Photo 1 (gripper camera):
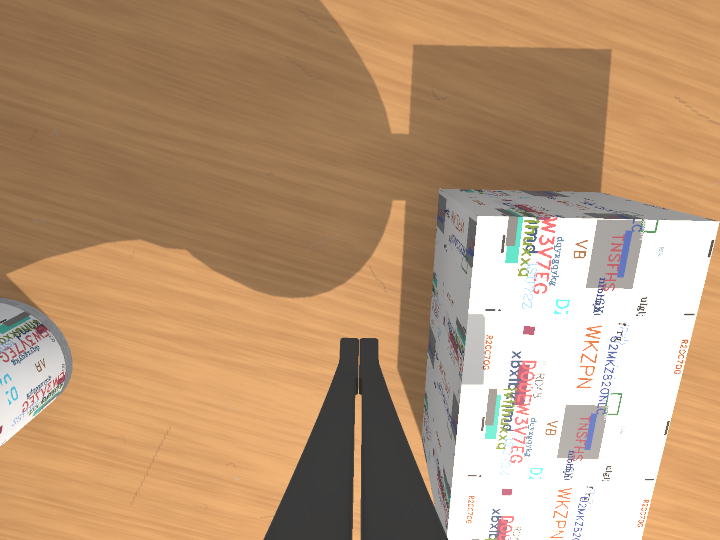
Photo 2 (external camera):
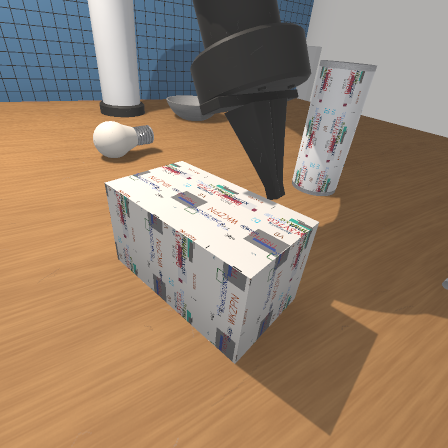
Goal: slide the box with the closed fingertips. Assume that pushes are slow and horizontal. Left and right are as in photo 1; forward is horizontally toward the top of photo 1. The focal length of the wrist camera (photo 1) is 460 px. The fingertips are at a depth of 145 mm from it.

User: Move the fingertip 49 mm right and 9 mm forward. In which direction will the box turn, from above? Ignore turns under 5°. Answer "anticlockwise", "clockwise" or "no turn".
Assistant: clockwise
